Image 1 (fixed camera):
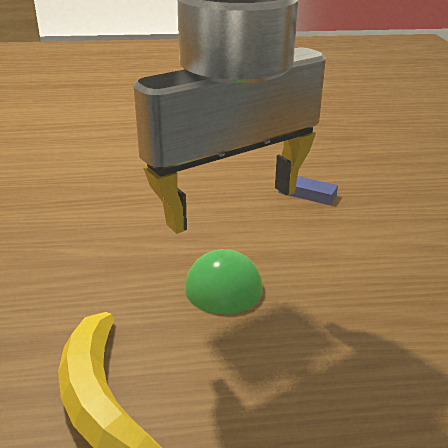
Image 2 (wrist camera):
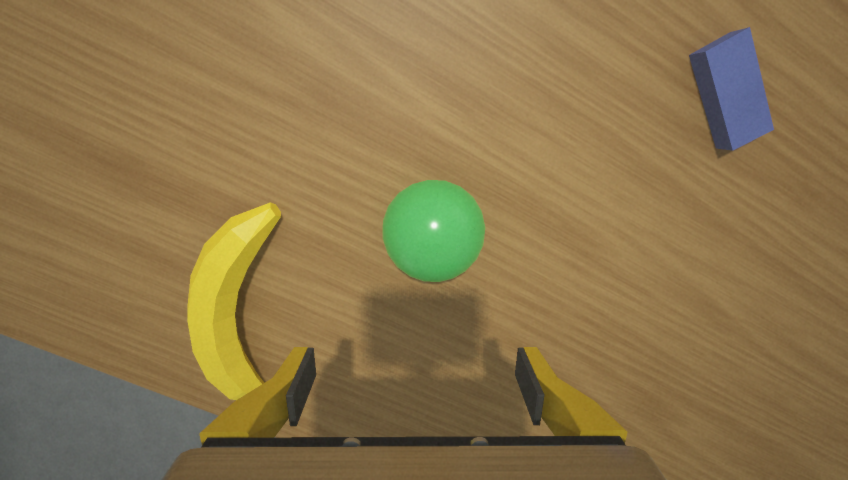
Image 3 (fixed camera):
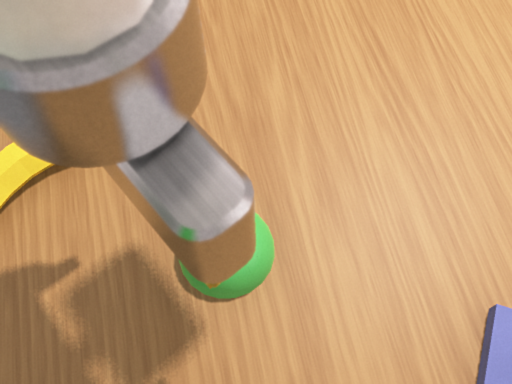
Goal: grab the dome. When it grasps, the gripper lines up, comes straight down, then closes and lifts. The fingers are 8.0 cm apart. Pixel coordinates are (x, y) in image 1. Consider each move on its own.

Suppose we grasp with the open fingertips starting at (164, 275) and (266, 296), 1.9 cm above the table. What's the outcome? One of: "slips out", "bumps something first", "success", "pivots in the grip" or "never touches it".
slips out

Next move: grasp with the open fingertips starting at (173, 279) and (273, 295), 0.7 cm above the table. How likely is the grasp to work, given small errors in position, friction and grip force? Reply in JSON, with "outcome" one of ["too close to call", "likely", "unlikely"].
{"outcome": "likely"}
